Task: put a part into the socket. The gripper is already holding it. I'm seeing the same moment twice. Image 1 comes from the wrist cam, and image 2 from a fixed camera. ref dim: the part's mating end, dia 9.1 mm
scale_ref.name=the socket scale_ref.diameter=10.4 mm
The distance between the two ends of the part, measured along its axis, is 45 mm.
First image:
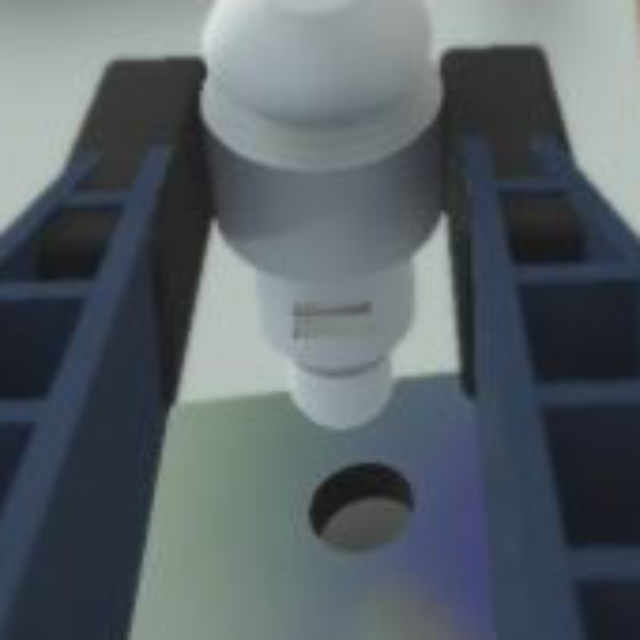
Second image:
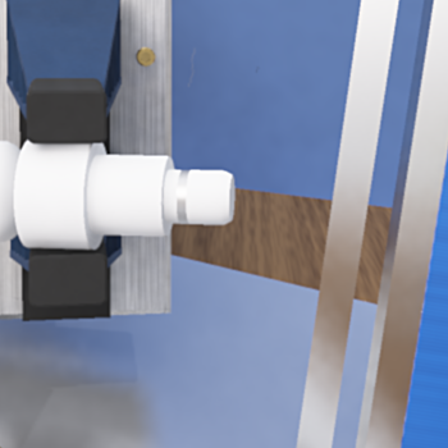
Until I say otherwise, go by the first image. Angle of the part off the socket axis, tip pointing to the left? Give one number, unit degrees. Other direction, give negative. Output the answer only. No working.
7
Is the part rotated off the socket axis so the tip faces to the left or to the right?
left
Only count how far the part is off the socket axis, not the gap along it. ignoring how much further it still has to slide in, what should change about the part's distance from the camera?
make it farther
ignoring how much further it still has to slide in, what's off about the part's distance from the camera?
it's too close
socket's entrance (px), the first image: [361, 506]
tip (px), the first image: [342, 394]
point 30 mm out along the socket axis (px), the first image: [305, 287]
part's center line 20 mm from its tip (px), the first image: [331, 230]
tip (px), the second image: [231, 198]
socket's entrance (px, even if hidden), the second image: [333, 208]
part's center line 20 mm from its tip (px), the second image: [115, 195]
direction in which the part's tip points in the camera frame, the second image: [1.00, 0.03, -0.05]
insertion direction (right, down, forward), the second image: [0.99, 0.15, -0.03]
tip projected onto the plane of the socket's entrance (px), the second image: [332, 213]
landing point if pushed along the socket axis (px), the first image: [373, 515]
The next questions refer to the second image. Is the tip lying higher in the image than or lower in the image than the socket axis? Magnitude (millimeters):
0.8 mm lower
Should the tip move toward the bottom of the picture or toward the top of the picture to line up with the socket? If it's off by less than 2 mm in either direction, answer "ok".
ok
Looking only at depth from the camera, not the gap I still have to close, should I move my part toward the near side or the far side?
Toward the near side.
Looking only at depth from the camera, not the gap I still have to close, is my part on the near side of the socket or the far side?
It's on the far side.
